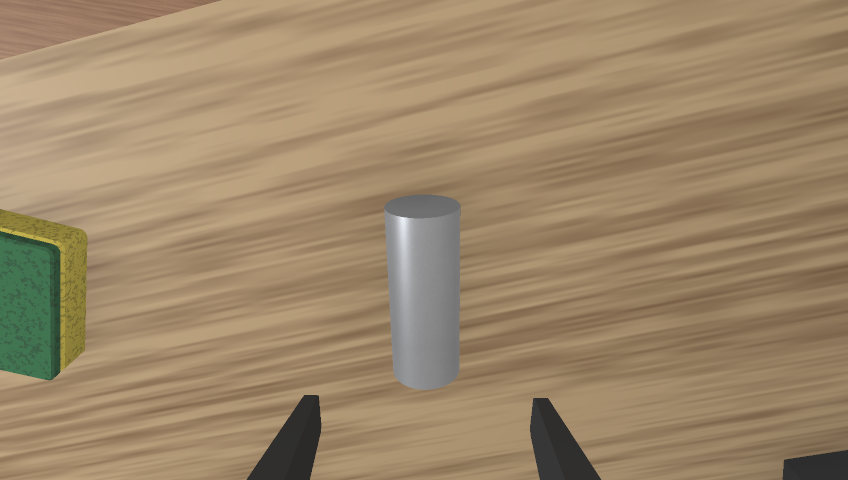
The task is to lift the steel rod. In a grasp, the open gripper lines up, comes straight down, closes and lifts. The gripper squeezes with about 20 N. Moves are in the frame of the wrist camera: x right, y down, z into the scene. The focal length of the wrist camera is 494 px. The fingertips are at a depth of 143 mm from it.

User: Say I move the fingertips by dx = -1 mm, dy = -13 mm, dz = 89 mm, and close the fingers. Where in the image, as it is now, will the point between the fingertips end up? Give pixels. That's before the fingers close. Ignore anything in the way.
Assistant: (423, 318)

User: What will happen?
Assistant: It's held firmly, and lifts cleanly.
